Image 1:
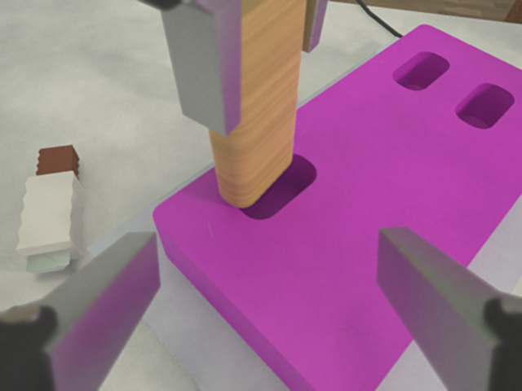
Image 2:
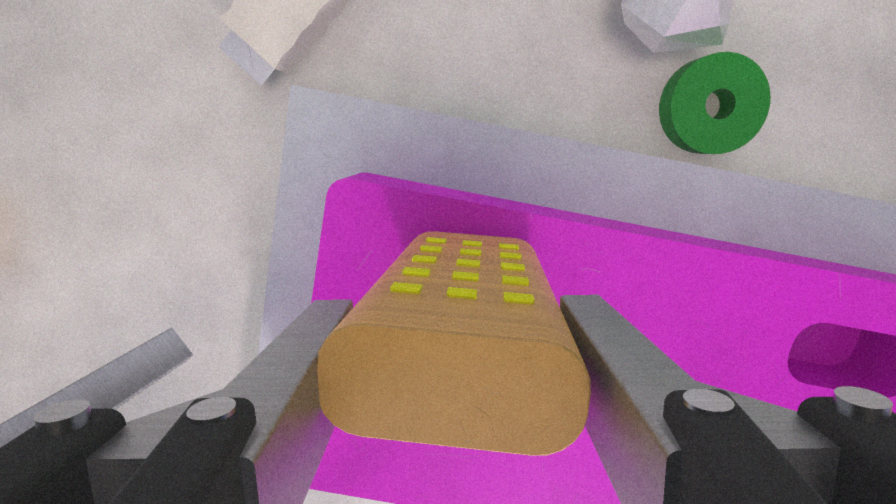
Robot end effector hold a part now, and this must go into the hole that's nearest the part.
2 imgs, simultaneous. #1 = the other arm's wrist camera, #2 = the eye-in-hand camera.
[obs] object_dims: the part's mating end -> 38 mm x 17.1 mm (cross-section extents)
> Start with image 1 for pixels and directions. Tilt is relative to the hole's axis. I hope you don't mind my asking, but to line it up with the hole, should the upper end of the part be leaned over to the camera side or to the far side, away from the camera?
Far side
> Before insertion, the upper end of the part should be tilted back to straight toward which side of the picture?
Right
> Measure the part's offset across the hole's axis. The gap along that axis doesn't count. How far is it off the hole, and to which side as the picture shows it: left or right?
9.1 mm to the left
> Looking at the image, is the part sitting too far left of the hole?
Yes
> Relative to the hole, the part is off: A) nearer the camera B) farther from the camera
B
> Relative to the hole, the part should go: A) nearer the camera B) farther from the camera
A
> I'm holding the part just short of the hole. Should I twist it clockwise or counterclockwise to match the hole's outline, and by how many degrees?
Clockwise, 6.8 degrees.
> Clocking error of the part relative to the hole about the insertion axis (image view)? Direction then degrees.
CCW 6.8 deg
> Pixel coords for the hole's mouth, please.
(276, 184)
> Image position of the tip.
(256, 173)
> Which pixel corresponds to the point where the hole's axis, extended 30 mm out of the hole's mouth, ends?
(282, 136)
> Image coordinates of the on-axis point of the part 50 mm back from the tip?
(253, 84)
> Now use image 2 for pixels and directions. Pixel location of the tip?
(472, 262)
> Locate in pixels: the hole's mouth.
(477, 290)
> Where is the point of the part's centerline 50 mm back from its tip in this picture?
(463, 315)
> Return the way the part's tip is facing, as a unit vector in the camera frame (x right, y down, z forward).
[0.08, -0.19, 0.98]
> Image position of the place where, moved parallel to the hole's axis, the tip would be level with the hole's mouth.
(471, 260)
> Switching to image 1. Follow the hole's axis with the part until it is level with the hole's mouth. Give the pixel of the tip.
(256, 177)
